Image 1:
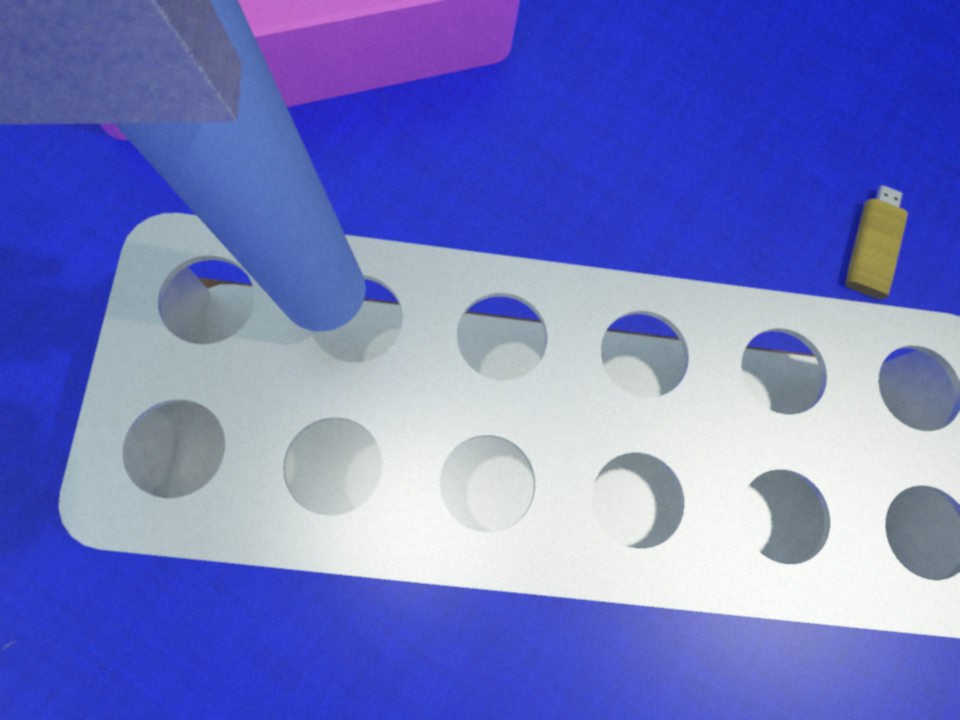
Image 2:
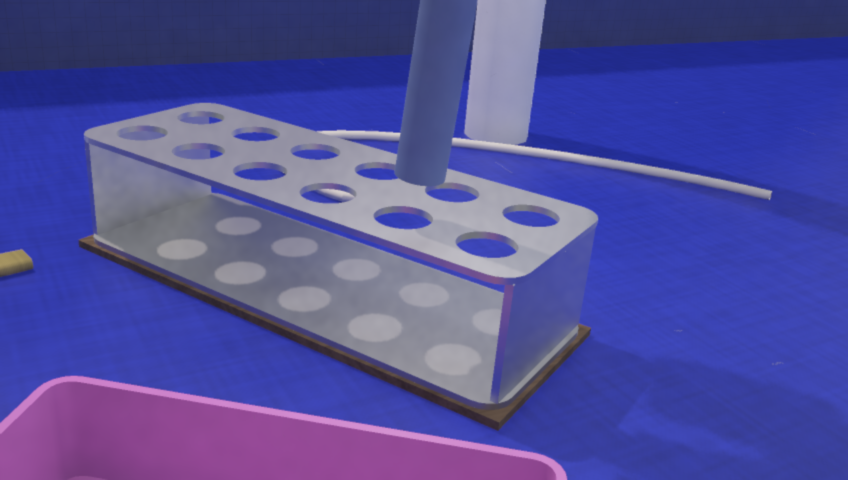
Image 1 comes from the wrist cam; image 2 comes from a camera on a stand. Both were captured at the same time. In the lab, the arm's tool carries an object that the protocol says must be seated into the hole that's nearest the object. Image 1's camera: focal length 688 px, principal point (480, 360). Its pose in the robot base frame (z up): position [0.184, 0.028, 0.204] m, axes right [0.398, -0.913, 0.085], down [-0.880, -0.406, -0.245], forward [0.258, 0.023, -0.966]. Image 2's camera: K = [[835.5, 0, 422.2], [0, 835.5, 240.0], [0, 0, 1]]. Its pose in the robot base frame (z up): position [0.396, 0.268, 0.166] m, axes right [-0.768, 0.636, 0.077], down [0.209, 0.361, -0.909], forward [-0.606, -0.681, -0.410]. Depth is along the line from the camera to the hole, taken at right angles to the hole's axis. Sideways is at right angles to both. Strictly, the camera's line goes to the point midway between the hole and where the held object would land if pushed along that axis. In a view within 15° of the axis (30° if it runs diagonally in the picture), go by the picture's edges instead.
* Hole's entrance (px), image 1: (356, 317)
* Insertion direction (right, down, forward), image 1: [-0.09, 0.24, 0.97]
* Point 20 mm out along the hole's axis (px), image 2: (407, 163)
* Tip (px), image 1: (322, 290)
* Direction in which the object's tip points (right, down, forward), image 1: [0.00, 0.24, 0.97]
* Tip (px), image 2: (419, 175)
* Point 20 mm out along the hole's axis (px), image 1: (347, 287)
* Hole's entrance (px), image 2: (403, 217)
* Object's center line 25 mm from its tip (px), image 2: (431, 105)
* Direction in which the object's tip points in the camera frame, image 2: [-0.15, 0.89, 0.44]

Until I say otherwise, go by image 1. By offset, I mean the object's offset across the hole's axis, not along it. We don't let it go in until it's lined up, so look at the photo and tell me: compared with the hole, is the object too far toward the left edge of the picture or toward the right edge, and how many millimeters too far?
Toward the left edge, 4.9 mm
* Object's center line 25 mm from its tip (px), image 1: (289, 239)

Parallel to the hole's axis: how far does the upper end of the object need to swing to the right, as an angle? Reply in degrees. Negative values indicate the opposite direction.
+5
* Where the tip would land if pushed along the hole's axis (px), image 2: (416, 221)
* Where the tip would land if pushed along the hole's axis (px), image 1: (332, 315)

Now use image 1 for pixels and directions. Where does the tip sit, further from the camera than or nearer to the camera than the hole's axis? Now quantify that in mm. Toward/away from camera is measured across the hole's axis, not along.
Further, 2.2 mm

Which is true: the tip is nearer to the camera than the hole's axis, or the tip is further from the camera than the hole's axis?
Further
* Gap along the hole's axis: 16.8 mm
